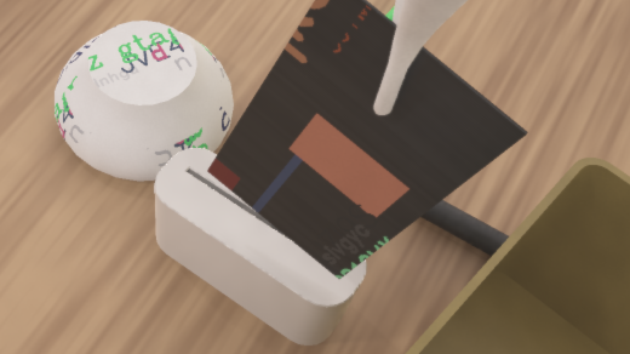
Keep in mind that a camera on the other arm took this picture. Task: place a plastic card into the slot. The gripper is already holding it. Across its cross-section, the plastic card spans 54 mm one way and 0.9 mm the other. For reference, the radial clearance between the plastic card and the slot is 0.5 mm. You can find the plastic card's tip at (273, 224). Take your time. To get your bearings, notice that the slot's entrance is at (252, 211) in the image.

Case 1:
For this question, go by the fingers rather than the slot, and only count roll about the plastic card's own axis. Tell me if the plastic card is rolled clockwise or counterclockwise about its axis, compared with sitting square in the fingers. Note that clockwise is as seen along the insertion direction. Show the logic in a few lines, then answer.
Across its bottom, its midline runs from (210, 173) to (336, 276)
Square in the fingers, that would run from (196, 203) to (346, 244)
So it's rolled about 28° clockwise
Answer: Clockwise
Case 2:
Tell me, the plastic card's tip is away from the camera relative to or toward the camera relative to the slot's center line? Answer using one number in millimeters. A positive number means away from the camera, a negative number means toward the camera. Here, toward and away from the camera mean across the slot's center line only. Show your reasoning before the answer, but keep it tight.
Bottom at (273, 224), slot at (252, 211)
Gap along the axis ≈ 13.7 mm
Pushed straight in, it lands at (268, 245)
Its miss has a component of 29.3 px toward the camera
Scale that way ≈ 2.58 px/mm
Offset = 29.3 / 2.58 = 11.4 mm
Answer: -11.4
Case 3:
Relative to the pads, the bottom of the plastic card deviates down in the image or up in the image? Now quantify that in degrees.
Down, 4 degrees
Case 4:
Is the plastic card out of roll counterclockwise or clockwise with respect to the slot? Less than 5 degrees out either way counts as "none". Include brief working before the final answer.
Across its bottom, its midline runs from (210, 173) to (336, 276)
Matched to the slot, that would run from (212, 171) to (335, 277)
So it's rolled about 2° counterclockwise
Answer: none
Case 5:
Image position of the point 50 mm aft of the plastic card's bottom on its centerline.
(349, 141)
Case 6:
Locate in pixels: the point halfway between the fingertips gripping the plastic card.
(382, 95)
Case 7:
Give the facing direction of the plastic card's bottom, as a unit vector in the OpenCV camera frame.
[-0.30, 0.37, 0.88]
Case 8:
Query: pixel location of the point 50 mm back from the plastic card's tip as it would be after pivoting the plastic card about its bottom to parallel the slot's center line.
(299, 127)
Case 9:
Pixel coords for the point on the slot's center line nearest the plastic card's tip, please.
(256, 189)
